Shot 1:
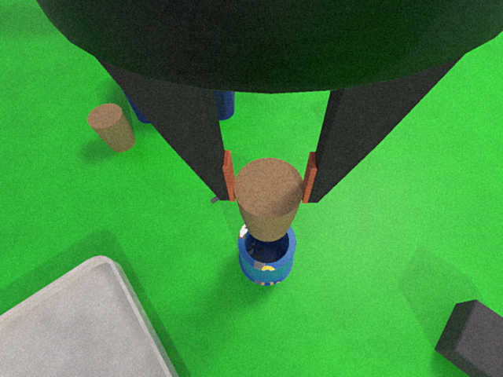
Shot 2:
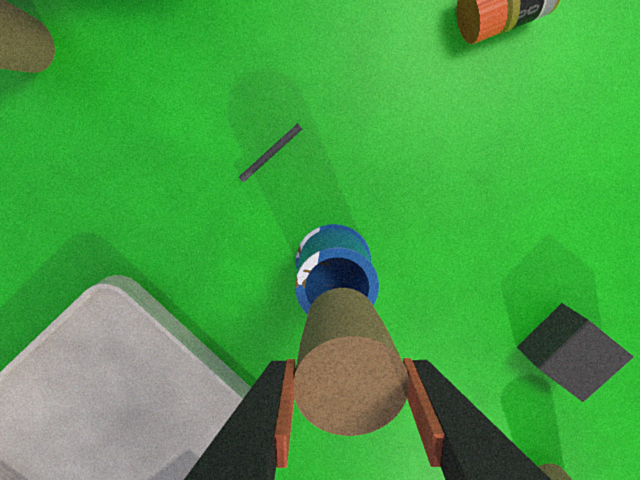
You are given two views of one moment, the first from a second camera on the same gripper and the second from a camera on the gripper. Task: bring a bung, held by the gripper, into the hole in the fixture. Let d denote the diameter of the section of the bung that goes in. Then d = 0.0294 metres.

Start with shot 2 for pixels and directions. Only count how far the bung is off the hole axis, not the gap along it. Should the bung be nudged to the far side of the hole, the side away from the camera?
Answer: Yes
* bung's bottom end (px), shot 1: [267, 219]
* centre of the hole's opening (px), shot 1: [266, 240]
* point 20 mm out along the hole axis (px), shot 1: [267, 230]
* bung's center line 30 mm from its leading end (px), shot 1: [268, 194]
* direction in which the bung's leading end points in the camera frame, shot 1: [0.04, 0.49, 0.87]
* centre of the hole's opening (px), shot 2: [337, 288]
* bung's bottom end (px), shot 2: [341, 319]
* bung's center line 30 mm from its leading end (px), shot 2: [348, 369]
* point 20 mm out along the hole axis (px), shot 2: [339, 307]
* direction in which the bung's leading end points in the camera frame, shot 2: [-0.01, -0.26, 0.97]
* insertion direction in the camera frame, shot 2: [-0.01, -0.26, 0.97]
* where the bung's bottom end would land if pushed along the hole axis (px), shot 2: [337, 285]
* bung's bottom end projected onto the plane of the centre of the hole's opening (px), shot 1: [266, 239]
